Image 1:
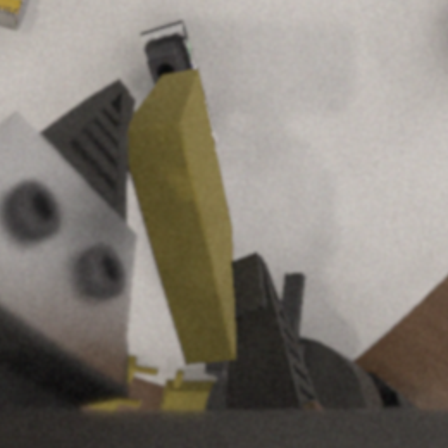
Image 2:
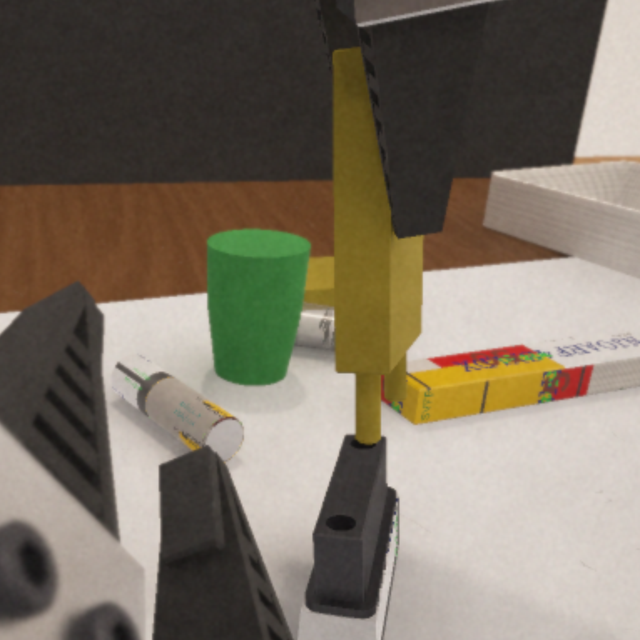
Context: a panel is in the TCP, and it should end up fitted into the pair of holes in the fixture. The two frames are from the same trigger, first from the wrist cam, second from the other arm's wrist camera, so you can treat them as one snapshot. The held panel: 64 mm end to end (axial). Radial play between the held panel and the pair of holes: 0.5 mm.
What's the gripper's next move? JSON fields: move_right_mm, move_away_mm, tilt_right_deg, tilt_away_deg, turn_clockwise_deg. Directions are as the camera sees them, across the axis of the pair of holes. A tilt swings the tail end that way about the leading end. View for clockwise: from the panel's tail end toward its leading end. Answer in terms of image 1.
{"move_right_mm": -6.1, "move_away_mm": 0.6, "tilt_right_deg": 4, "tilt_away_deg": 11, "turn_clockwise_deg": -3}

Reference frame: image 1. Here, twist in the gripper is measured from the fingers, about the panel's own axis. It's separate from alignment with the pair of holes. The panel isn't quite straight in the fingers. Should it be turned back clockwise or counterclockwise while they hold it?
It should be turned back counterclockwise, 20 degrees.
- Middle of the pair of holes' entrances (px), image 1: (180, 119)
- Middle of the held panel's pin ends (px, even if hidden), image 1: (201, 140)
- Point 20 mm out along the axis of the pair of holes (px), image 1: (178, 151)
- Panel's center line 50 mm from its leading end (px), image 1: (189, 220)
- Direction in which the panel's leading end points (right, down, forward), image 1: [0.07, -0.35, 0.93]
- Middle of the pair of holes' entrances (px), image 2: (352, 480)
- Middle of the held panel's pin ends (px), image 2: (382, 418)
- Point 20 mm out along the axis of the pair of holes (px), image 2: (350, 388)
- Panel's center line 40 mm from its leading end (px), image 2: (383, 204)
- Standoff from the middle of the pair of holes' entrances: 14.5 mm
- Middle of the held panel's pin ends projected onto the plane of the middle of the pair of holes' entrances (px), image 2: (383, 485)
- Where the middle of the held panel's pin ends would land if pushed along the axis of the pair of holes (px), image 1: (201, 117)

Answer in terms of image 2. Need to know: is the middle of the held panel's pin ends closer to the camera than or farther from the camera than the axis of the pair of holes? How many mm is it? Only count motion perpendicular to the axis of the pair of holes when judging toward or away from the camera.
Closer, 2.0 mm

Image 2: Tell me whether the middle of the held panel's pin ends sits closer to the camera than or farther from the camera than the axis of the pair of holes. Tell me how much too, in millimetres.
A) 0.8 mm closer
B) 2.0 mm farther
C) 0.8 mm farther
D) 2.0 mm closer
D
